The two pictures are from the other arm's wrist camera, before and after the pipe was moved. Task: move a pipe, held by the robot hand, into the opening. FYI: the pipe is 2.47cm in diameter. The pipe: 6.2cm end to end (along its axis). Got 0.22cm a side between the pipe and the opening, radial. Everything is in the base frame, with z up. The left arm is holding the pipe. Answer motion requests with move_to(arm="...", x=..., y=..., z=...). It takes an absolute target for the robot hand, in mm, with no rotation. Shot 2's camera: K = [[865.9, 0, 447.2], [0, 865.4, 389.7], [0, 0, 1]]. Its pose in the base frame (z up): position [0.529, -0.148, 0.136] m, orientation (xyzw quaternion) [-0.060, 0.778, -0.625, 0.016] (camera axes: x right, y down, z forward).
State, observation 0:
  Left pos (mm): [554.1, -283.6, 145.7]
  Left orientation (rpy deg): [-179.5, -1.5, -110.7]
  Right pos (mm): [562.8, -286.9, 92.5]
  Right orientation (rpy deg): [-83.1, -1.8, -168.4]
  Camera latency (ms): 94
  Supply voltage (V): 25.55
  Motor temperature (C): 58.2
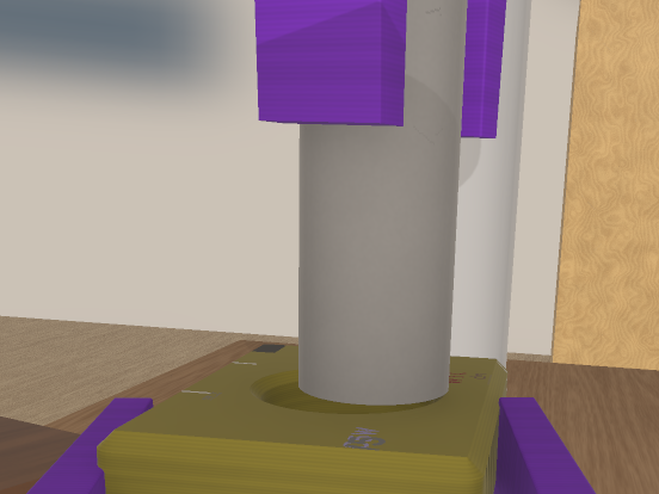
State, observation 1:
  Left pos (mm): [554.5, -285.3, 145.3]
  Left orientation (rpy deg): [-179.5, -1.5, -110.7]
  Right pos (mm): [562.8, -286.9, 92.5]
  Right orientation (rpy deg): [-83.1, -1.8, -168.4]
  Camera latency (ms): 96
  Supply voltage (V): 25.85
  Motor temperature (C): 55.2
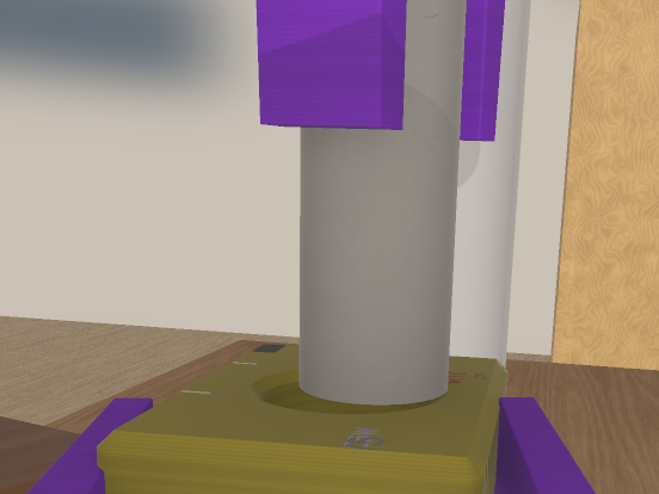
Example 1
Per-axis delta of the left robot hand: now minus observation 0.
[0.4, -1.7, -0.4]
